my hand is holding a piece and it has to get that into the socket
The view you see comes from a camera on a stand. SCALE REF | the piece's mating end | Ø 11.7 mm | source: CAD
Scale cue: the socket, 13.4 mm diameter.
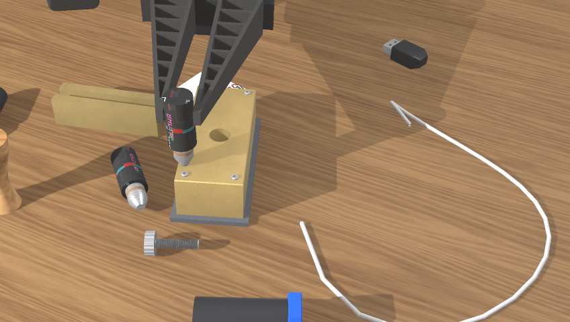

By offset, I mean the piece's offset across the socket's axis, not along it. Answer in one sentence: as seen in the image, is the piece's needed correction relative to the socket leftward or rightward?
Its needed correction is rightward.

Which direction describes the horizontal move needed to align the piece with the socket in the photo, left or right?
Right

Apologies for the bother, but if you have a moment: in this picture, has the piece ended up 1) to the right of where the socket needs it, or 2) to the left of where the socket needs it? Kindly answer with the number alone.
2

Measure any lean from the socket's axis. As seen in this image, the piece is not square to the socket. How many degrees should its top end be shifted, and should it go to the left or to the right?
2 degrees, to the right

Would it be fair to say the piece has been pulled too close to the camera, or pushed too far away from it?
pulled

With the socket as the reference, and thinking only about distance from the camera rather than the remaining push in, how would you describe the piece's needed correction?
Further from the camera

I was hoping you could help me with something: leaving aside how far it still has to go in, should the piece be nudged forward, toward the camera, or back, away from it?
back
